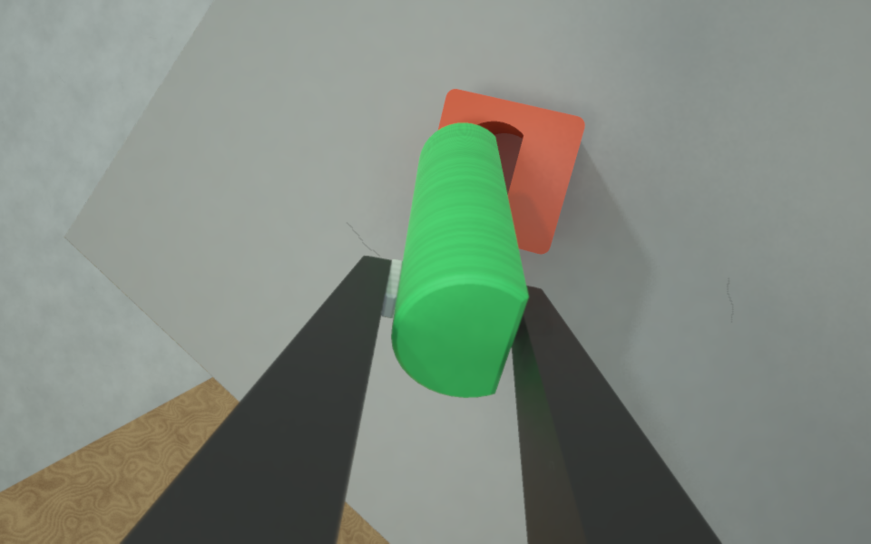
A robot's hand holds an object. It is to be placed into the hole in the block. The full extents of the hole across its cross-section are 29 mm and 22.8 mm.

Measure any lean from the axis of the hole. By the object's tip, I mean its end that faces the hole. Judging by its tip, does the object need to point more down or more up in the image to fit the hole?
down
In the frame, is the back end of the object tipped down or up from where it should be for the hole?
down
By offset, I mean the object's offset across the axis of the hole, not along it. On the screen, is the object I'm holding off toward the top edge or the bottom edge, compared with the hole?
bottom
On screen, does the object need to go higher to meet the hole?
Yes
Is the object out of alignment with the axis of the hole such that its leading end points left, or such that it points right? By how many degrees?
left, 9 deg
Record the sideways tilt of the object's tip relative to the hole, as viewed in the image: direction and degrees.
Left, 9°
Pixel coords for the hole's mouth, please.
(492, 163)
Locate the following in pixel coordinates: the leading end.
(462, 164)
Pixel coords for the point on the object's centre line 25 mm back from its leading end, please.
(463, 194)
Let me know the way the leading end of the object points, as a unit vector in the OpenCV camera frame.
[0.03, -0.51, 0.86]
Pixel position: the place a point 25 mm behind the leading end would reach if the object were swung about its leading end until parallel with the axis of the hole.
(448, 160)
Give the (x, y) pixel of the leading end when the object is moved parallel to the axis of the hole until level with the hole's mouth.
(468, 166)
